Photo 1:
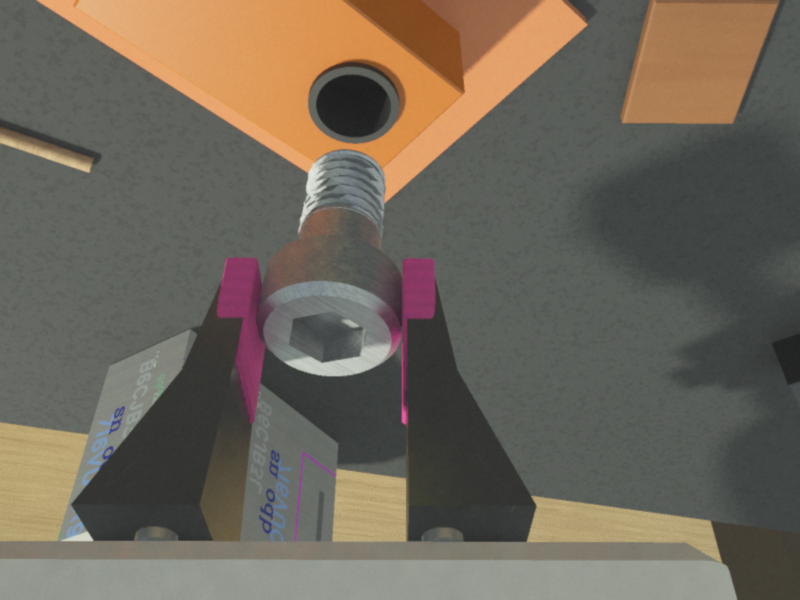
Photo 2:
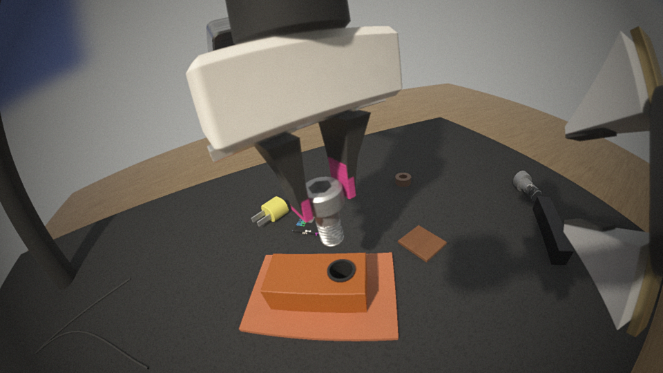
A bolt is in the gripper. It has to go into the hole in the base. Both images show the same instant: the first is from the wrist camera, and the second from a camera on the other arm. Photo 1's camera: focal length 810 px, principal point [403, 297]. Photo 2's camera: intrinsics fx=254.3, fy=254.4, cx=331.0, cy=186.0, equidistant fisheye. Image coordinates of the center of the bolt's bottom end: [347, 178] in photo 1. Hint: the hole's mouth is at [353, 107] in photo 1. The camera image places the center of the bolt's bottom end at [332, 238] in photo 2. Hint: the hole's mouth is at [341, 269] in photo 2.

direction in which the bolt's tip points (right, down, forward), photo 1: [0.04, -0.74, 0.67]

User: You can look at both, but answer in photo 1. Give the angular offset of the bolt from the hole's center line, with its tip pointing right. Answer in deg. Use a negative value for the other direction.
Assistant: 2

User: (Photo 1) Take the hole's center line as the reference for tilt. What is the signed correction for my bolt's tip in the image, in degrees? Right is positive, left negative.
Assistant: -2°
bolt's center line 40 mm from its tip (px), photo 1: [328, 329]
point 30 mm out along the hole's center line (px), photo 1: [347, 192]
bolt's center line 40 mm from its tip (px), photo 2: [320, 189]
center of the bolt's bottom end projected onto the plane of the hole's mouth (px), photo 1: [353, 93]

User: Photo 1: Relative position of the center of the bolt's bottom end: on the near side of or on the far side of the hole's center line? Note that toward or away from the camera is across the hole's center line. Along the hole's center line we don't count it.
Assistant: near side

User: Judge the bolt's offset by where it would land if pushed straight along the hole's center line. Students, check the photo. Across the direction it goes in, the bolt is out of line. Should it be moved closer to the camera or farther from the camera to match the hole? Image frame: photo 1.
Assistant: Farther
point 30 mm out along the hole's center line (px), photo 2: [335, 241]
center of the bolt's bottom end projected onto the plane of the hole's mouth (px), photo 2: [338, 266]
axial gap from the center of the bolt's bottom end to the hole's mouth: 30 mm
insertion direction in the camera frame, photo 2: [0.14, 0.84, 0.53]
